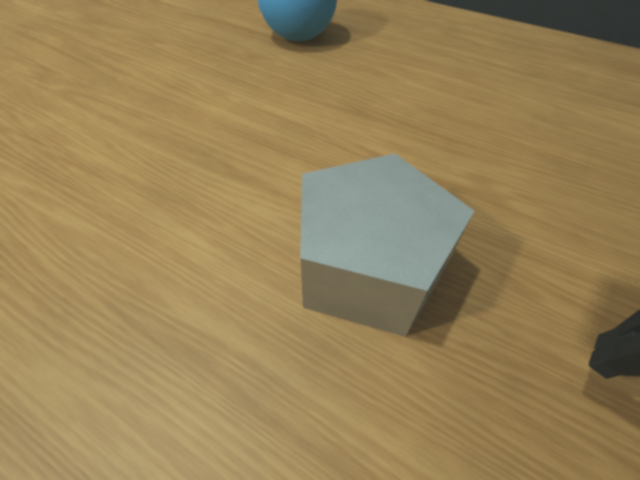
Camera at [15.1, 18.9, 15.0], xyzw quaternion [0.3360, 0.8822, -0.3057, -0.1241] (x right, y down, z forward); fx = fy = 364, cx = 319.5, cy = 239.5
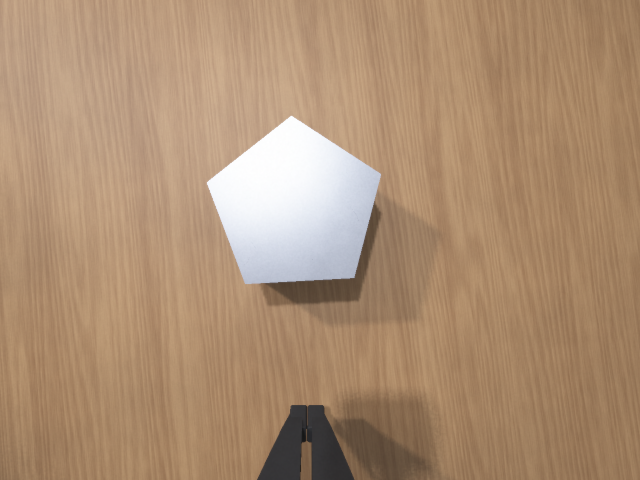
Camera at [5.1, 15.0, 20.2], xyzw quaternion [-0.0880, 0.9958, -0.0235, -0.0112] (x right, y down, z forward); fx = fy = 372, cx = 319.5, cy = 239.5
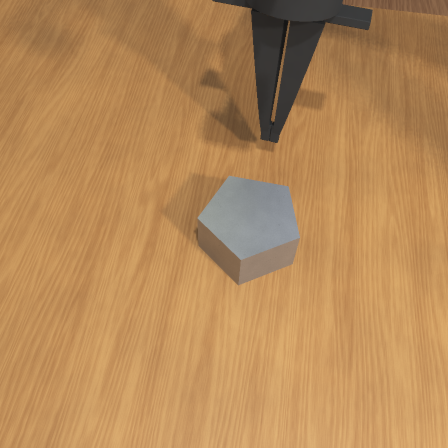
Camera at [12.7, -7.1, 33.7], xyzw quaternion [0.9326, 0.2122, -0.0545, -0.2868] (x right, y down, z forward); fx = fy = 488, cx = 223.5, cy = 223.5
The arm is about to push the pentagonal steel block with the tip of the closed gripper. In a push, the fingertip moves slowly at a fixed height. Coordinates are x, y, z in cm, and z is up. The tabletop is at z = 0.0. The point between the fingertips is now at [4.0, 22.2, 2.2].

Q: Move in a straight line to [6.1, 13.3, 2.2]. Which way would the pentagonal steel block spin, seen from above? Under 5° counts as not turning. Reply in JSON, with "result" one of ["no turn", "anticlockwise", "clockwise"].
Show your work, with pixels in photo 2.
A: The push goes from [307, 411] to [297, 219].
In photo 2, it goes mostly up.
The center of mass is at [297, 211].
The push's line passes through the center of mass.
Pushing up, through the center of mass, slides it with almost no turn.
Answer: {"result": "no turn"}
